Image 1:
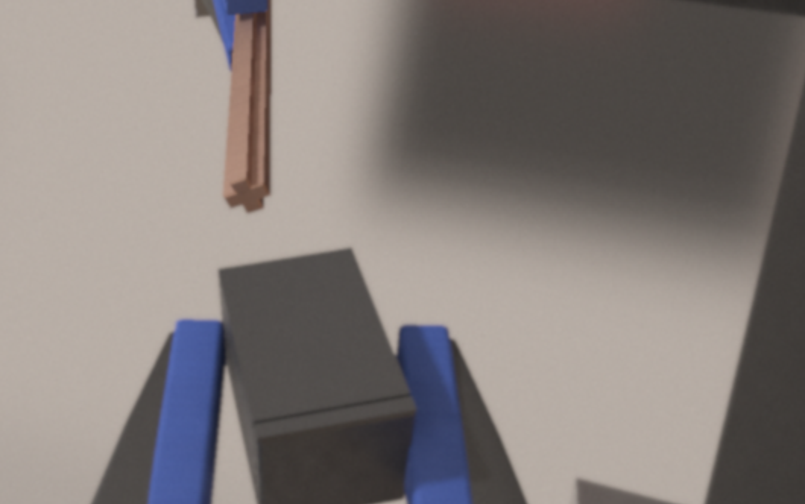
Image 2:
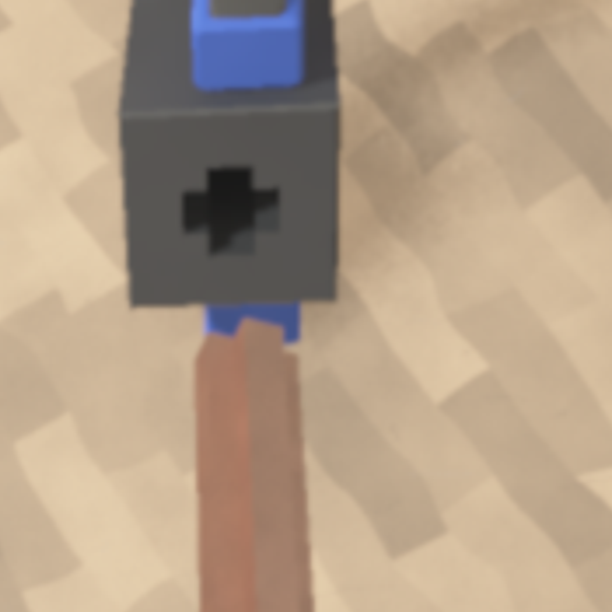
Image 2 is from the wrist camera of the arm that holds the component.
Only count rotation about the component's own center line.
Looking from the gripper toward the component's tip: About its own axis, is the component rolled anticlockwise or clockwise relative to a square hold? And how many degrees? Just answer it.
clockwise, 22°
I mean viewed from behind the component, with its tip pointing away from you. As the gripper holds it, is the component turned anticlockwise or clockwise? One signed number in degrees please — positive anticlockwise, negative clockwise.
-22
